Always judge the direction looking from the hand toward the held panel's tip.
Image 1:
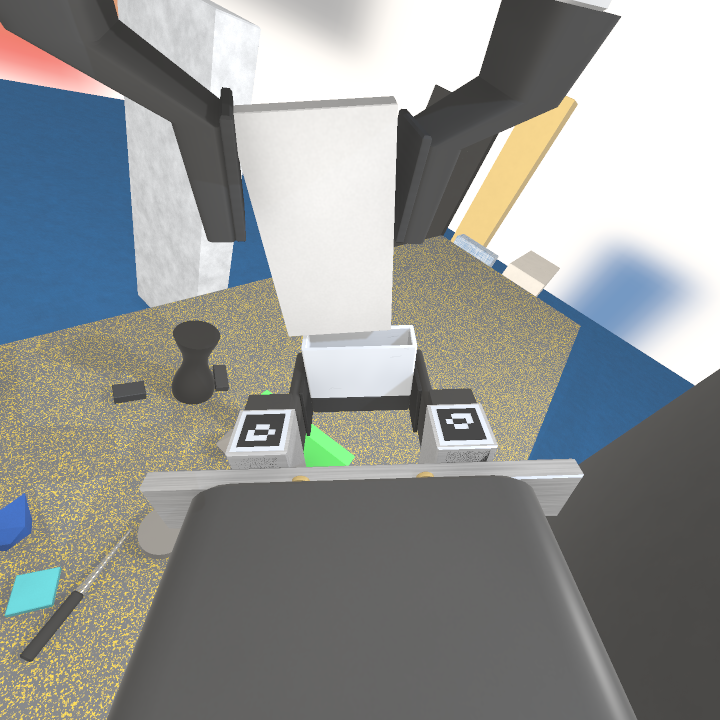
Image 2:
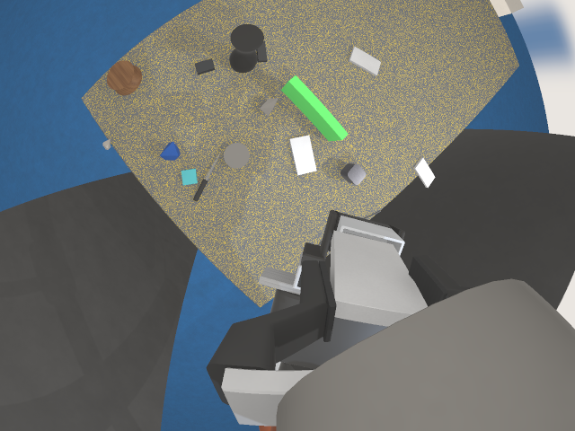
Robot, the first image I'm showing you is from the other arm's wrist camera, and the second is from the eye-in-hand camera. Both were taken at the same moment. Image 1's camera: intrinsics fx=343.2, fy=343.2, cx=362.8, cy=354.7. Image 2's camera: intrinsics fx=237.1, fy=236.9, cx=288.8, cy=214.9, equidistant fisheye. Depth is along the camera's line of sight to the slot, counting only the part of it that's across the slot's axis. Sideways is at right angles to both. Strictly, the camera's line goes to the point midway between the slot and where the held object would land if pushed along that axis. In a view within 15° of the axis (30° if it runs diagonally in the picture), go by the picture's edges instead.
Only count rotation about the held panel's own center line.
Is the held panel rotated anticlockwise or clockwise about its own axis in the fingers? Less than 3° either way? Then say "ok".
clockwise
